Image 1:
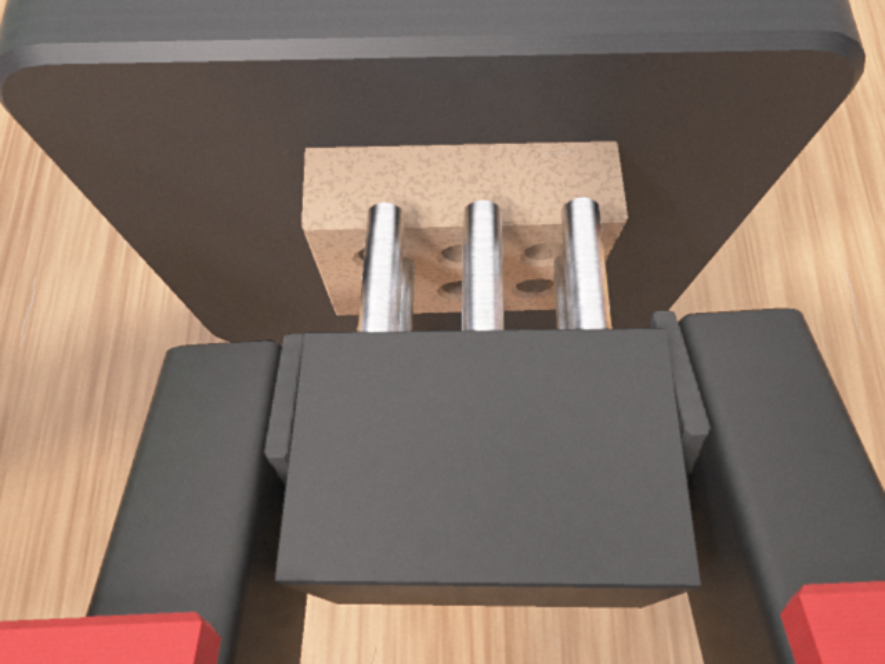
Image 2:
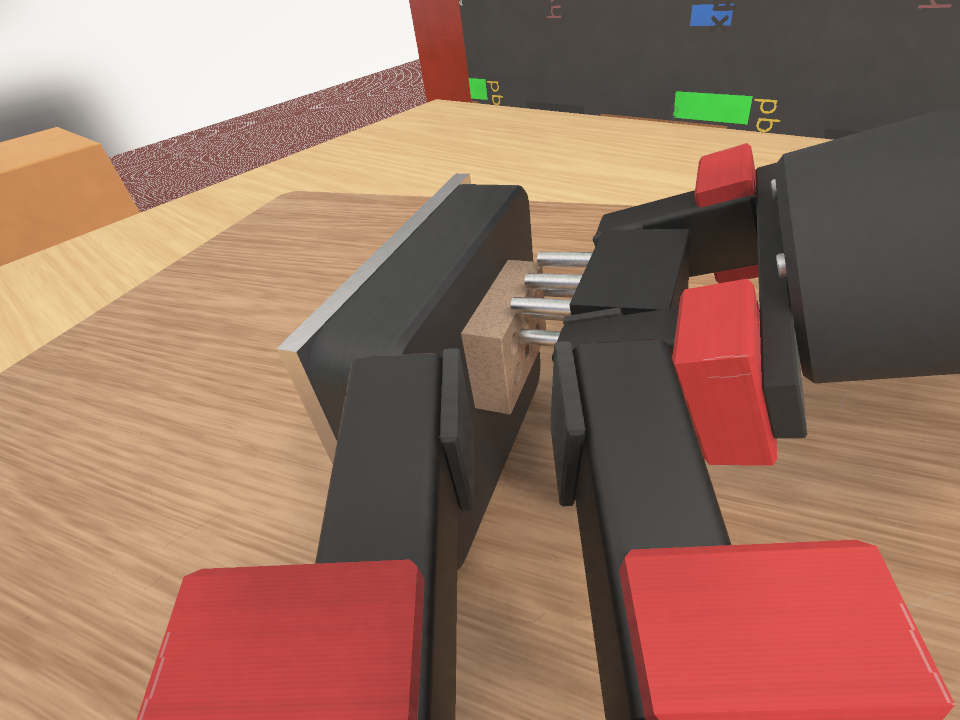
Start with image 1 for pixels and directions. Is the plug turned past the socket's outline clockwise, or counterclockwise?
counterclockwise

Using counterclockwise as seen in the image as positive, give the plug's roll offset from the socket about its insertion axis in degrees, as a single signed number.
4

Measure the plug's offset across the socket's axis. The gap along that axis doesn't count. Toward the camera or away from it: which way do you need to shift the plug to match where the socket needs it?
Away

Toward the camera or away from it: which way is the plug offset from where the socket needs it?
Toward

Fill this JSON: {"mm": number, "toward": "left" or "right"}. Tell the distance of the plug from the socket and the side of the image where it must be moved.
{"mm": 3.2, "toward": "left"}

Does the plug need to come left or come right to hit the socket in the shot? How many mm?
Left, 3.2 mm

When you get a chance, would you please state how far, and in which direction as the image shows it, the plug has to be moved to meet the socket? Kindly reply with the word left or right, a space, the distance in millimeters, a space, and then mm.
left 3.2 mm

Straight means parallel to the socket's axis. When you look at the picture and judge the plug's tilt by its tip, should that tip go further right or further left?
The tip should go further left.

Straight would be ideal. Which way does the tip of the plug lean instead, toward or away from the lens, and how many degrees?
Away from the lens, 6°

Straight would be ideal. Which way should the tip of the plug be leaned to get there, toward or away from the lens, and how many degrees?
Toward the lens, 6°
